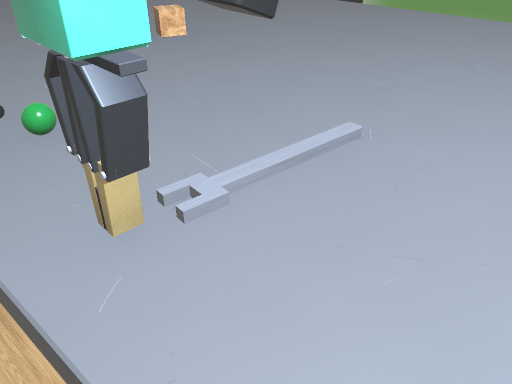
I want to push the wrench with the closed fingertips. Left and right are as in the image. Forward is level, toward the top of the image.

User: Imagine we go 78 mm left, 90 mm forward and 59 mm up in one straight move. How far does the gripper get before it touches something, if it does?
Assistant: All the way
